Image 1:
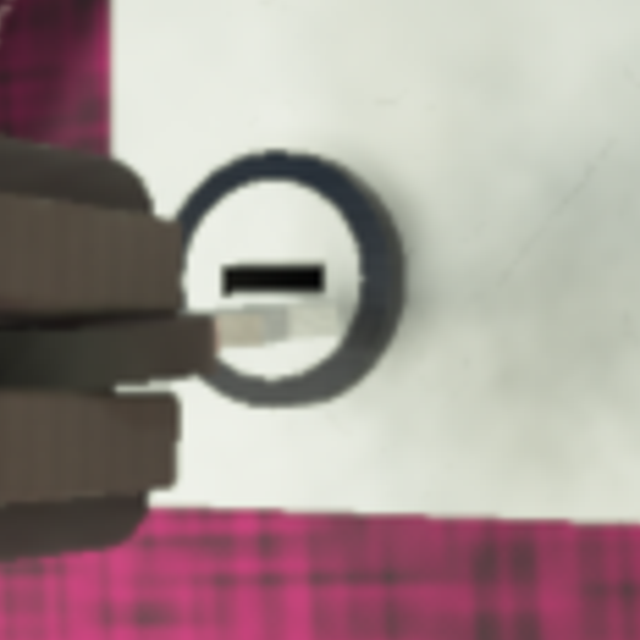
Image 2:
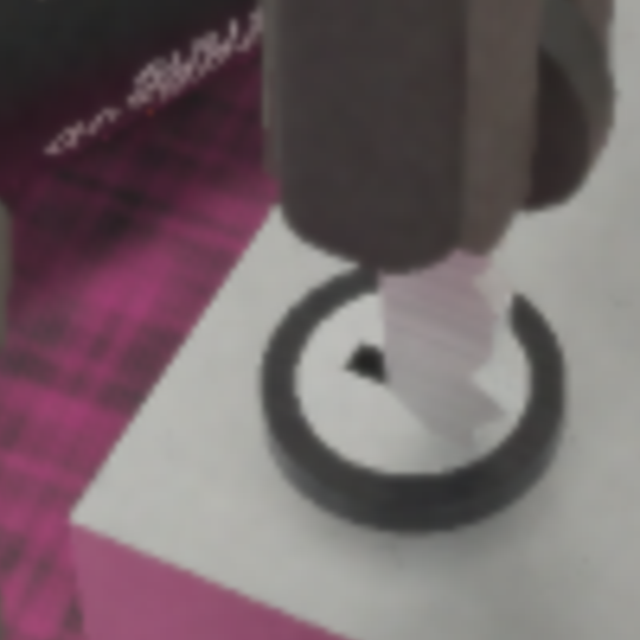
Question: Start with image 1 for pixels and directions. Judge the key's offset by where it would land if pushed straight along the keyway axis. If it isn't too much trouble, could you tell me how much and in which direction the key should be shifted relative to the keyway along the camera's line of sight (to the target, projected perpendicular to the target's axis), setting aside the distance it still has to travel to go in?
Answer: 5 mm away from the camera
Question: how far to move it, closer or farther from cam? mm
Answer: farther, 5 mm
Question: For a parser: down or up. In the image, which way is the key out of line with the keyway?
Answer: down
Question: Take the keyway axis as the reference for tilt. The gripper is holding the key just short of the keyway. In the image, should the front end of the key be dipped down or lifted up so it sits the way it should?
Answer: down
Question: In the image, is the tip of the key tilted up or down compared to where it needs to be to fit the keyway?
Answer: up
